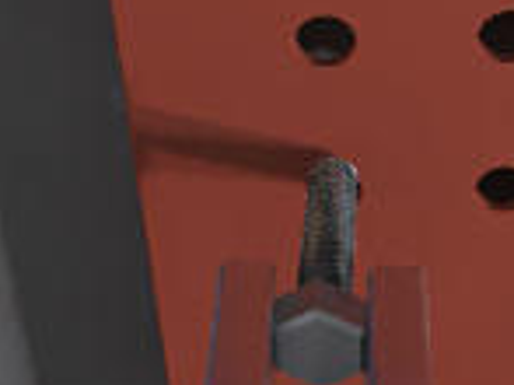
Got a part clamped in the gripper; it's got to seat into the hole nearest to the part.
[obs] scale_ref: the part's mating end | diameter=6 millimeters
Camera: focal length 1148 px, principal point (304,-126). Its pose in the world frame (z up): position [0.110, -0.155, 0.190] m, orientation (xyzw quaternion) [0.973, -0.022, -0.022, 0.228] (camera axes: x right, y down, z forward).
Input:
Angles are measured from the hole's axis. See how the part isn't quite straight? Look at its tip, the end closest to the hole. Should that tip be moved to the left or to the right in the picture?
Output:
Left

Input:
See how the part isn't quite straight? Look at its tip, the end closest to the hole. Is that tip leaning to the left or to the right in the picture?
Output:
Right

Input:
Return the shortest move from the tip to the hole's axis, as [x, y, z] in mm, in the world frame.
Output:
[-0.2, -3.7, 0.0]

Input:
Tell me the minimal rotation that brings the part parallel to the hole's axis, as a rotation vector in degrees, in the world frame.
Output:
[2, 2, 0]

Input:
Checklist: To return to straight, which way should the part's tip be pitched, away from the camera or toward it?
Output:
The tip should be pitched 2° toward the camera.

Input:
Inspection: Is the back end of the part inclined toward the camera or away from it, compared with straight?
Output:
The back end is inclined 2° toward the camera.

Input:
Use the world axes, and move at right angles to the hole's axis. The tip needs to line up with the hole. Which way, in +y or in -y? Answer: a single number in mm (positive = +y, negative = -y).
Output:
-4

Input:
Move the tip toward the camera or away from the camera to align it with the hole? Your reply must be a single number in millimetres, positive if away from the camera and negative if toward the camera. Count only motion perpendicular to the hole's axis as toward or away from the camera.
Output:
+4

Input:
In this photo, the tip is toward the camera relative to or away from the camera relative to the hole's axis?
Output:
Toward

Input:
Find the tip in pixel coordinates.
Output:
(333,175)

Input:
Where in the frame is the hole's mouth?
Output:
(333,192)

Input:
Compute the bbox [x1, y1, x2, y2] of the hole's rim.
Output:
[304, 170, 362, 214]

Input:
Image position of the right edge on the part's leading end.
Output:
(357,177)

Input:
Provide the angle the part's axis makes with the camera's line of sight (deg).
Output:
39°

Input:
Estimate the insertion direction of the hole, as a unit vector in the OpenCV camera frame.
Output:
[0.03, -0.44, 0.90]

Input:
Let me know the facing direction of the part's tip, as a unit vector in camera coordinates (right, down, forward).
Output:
[0.08, -0.41, 0.91]

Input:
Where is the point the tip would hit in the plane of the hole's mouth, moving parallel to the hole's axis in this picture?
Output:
(333,169)

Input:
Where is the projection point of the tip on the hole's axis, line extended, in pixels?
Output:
(333,199)

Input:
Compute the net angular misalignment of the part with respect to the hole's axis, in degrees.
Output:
3°
